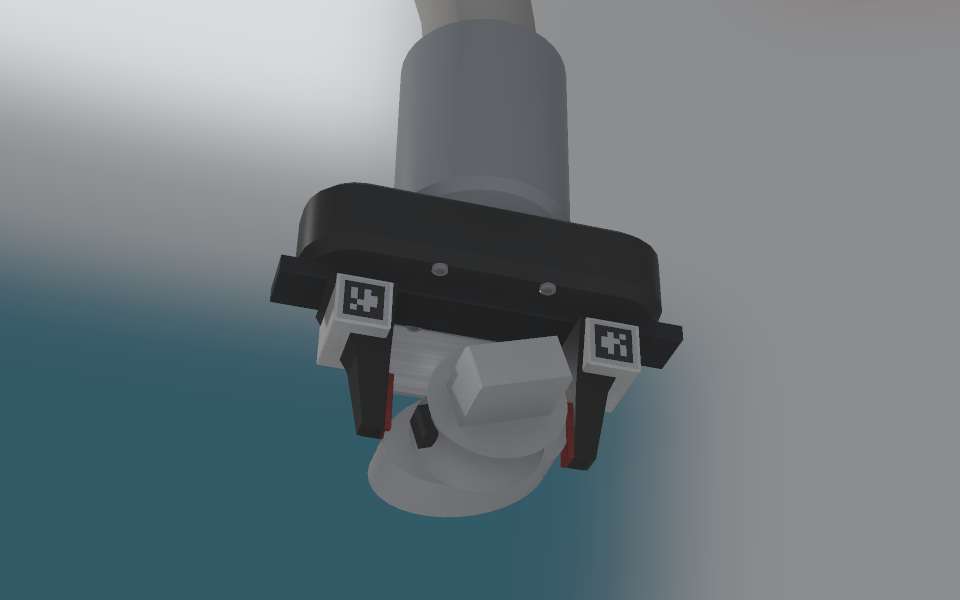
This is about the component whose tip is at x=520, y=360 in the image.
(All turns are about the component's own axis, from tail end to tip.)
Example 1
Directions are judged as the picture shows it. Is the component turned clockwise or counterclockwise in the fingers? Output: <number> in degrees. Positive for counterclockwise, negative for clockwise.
18
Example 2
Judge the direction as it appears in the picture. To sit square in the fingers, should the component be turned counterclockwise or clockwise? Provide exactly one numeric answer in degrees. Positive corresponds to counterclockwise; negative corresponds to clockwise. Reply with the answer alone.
-18
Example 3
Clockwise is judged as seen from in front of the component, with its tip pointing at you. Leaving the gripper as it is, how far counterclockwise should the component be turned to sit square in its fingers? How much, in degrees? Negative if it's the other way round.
-18
